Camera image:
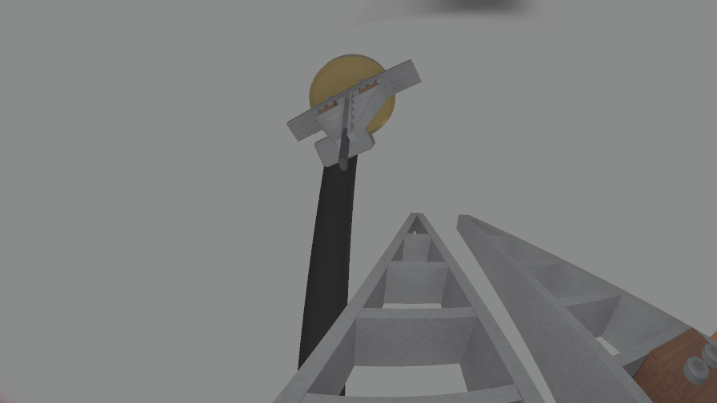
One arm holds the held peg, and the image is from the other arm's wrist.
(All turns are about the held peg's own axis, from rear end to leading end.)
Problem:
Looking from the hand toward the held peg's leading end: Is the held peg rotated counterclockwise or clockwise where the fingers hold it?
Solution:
Counterclockwise

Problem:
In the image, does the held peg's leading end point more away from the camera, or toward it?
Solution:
Toward

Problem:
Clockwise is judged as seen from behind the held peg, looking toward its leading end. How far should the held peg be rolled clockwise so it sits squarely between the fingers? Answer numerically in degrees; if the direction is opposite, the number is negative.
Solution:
13

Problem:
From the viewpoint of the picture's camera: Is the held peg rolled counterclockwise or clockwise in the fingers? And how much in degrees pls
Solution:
Clockwise, 13°

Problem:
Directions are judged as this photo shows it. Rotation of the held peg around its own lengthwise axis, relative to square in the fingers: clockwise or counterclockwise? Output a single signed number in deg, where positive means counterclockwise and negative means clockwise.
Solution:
-13
